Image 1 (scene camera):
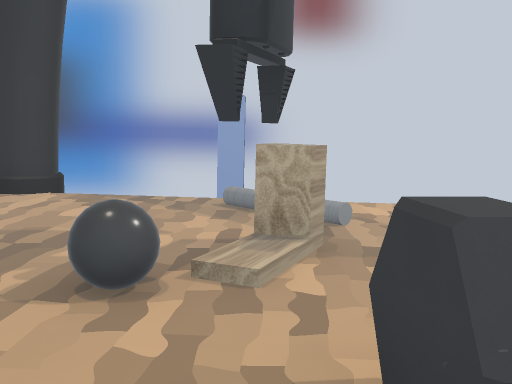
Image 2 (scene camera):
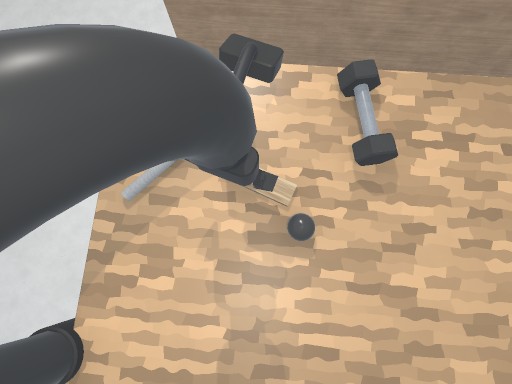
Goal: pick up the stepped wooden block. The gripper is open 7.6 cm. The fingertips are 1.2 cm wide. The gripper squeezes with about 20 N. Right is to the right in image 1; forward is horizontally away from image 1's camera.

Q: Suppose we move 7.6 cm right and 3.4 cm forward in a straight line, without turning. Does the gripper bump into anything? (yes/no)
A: no
